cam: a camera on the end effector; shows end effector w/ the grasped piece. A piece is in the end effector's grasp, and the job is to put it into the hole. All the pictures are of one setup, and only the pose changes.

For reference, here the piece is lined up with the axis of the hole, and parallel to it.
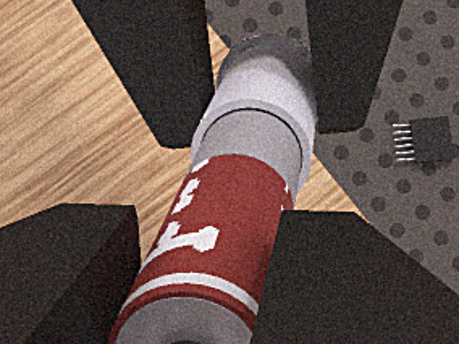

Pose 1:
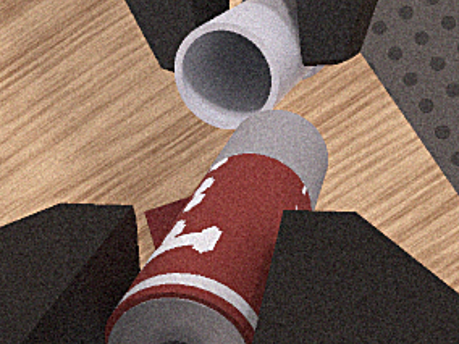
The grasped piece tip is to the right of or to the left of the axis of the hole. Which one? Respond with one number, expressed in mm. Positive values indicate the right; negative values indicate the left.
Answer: 12.1
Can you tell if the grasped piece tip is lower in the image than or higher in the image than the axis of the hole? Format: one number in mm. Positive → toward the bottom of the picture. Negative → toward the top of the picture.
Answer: 7.3
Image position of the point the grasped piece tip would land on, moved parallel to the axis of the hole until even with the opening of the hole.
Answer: (302, 127)

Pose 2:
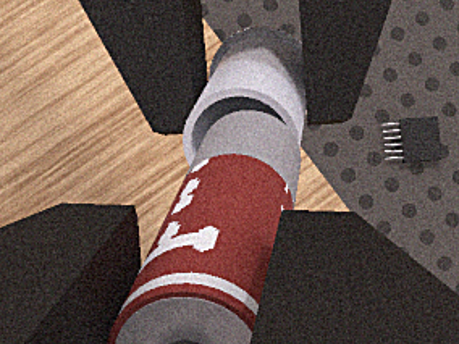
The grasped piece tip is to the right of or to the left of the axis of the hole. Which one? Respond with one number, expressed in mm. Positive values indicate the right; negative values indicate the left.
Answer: 1.9
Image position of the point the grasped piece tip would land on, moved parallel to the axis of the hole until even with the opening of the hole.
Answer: (254, 146)
